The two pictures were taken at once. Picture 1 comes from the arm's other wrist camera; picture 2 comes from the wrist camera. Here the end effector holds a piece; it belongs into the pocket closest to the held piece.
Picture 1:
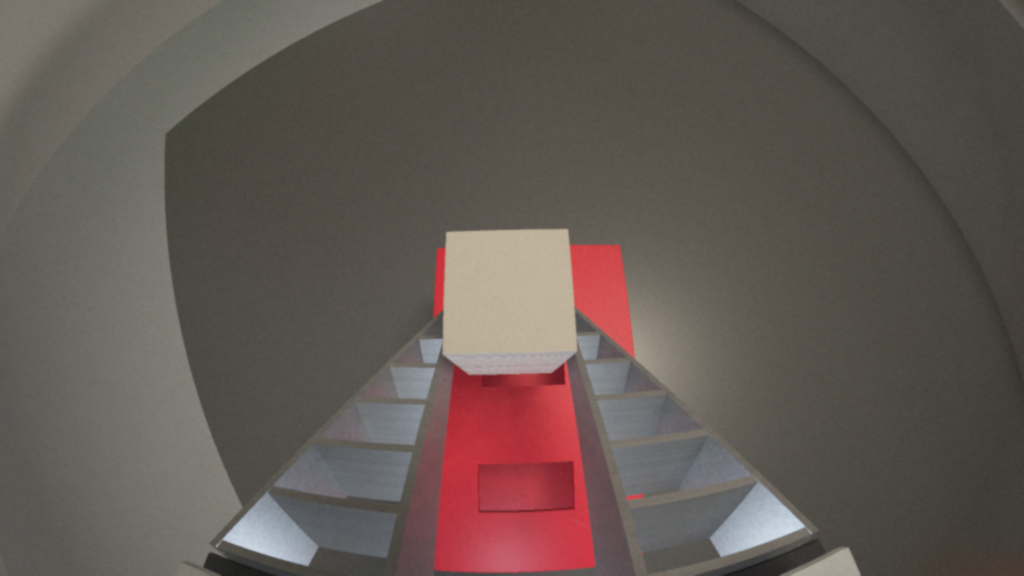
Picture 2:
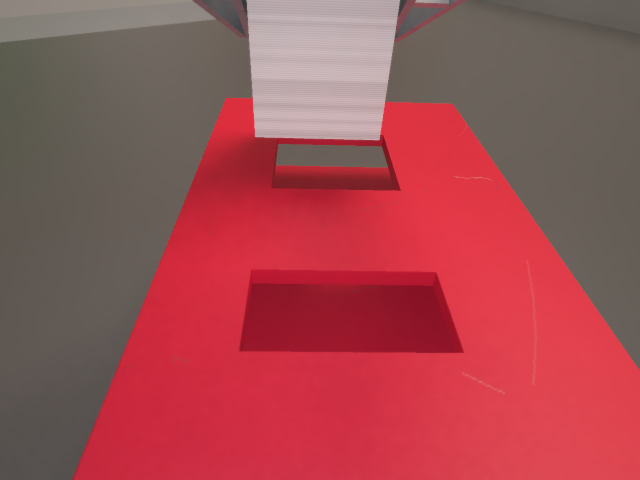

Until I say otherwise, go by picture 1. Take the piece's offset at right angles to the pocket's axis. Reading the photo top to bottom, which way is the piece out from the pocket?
Toward the top
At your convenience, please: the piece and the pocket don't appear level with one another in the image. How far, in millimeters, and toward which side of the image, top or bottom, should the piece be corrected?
Toward the bottom, 1.6 mm
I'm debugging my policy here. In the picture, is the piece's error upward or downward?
Upward
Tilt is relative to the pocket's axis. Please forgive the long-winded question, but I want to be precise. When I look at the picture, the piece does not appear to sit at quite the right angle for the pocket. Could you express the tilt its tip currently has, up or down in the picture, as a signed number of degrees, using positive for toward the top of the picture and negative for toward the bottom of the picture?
+4°
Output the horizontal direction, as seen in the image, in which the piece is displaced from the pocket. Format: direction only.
left
